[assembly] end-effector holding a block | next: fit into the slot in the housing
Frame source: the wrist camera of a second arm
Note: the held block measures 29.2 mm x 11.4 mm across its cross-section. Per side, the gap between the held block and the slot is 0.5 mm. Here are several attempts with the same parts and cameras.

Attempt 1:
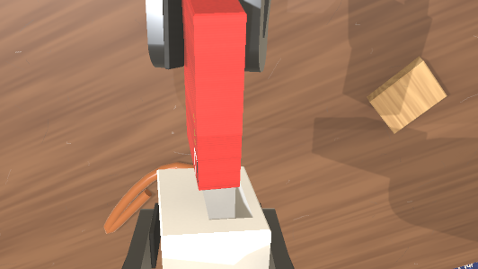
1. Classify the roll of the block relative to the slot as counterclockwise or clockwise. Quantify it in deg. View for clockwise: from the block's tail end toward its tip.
counterclockwise, 2°
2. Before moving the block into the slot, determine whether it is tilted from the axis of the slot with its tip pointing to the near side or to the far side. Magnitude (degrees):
far side, 10°
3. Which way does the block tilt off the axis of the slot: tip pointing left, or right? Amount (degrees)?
0°
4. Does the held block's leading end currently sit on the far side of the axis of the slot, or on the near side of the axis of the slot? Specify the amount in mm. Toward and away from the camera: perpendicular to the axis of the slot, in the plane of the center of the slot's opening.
far side, 0.5 mm
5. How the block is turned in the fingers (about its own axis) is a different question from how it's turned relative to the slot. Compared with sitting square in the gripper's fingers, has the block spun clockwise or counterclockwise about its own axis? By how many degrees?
counterclockwise, 22°
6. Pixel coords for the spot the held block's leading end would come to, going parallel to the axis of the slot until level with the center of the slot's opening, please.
(211, 193)
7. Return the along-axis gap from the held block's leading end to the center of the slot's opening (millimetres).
10.8 mm

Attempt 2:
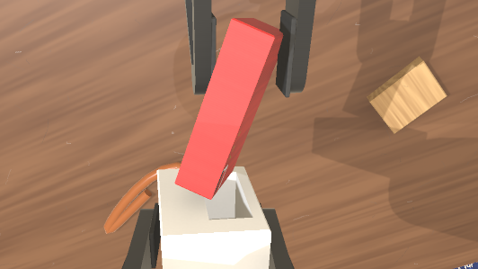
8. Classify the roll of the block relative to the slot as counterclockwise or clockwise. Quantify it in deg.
clockwise, 22°
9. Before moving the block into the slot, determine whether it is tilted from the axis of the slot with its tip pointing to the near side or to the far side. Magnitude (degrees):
near side, 3°
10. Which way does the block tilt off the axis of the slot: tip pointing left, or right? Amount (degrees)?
left, 19°
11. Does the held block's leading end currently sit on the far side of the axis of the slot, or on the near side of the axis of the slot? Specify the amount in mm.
far side, 3.7 mm
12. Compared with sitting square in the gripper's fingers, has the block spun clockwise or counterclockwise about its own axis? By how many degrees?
clockwise, 22°
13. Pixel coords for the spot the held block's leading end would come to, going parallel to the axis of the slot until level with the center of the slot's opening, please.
(205, 188)
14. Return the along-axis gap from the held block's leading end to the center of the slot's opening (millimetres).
3.7 mm

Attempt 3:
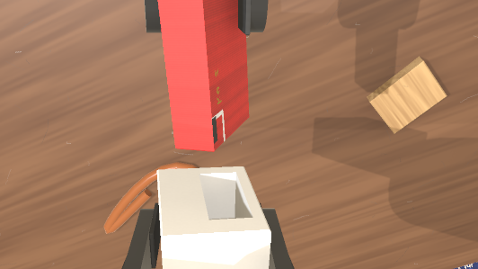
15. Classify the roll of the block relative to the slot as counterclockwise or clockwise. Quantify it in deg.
clockwise, 29°
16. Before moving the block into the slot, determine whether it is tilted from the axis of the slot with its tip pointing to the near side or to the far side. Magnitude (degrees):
near side, 1°
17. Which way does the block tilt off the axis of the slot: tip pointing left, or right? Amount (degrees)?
right, 5°
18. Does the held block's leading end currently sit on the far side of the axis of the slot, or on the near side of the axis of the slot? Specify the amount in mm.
far side, 3.1 mm
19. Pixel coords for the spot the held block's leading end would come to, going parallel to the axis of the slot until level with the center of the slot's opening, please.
(214, 189)
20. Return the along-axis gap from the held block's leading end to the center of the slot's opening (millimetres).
18.2 mm

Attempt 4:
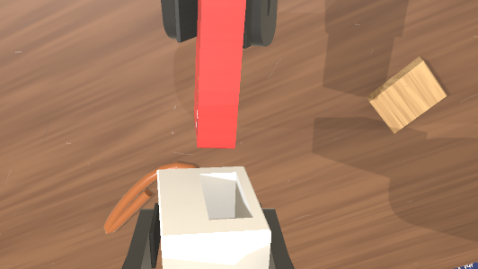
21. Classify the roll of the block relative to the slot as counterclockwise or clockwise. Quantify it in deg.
clockwise, 3°
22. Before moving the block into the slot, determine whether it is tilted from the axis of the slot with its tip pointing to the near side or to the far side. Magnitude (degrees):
0°
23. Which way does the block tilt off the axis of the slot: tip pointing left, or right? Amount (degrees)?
left, 2°
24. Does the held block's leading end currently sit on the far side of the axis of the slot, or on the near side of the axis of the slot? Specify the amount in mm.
far side, 18.5 mm
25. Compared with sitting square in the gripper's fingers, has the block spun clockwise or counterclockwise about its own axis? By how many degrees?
counterclockwise, 30°
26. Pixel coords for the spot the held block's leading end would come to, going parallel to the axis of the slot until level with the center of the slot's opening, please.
(212, 168)
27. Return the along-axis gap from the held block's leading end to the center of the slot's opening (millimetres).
13.0 mm

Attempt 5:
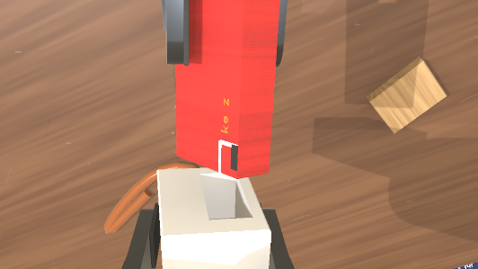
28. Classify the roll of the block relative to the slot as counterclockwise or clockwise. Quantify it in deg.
counterclockwise, 30°
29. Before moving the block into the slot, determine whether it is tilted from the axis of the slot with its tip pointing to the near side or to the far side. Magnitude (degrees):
near side, 9°
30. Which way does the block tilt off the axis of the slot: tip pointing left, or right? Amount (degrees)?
left, 1°
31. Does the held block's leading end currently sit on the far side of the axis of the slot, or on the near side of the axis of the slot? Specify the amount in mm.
near side, 1.7 mm
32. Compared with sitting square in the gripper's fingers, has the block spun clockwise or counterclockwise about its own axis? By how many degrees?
counterclockwise, 30°
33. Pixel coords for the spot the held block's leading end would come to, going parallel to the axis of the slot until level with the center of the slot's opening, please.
(219, 196)
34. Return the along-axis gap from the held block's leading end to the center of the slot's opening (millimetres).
10.4 mm

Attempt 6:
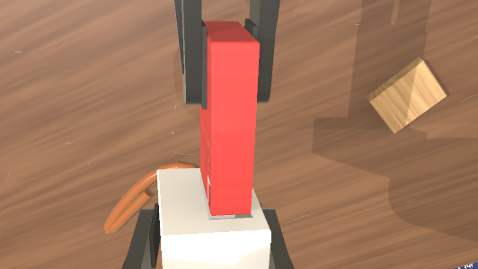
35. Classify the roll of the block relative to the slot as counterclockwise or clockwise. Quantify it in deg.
0°
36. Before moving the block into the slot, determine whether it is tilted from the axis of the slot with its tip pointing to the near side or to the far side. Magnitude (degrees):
0°
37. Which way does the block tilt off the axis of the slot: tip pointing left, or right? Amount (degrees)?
0°
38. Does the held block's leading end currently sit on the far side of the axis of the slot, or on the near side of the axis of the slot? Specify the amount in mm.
0.0 mm
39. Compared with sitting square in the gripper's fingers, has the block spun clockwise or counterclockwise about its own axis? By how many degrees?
0°
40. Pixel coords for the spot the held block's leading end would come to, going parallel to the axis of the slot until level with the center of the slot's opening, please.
(223, 194)
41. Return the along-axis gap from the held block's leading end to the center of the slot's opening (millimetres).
0.7 mm

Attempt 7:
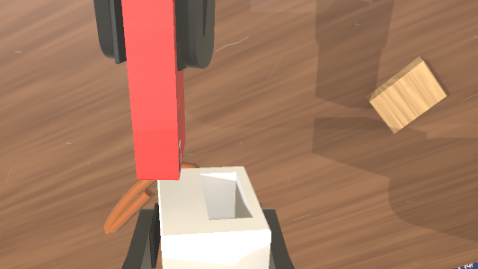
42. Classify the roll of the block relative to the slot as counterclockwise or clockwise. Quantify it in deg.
clockwise, 7°
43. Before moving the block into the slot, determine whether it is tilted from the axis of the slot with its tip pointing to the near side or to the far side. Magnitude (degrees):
0°
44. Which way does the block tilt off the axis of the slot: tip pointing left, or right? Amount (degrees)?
0°
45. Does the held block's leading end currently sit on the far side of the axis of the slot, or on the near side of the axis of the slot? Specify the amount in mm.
far side, 2.4 mm
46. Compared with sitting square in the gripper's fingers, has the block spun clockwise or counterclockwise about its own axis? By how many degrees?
counterclockwise, 21°
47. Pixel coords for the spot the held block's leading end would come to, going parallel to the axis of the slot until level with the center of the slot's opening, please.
(165, 191)
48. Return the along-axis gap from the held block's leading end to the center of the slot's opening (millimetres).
10.6 mm

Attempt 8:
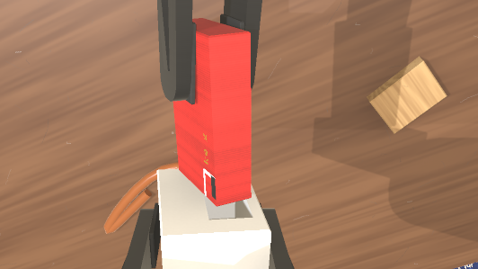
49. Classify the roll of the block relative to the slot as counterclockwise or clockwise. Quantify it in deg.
counterclockwise, 18°
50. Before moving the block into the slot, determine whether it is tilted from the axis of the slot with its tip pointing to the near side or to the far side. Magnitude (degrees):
near side, 1°
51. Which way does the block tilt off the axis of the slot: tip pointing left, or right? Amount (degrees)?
right, 3°
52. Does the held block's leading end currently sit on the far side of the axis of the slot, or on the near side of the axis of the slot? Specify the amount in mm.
far side, 5.1 mm
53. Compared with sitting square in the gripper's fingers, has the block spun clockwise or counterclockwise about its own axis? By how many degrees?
0°
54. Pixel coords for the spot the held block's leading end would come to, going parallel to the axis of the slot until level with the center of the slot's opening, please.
(213, 186)
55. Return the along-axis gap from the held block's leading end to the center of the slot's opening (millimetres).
0.8 mm
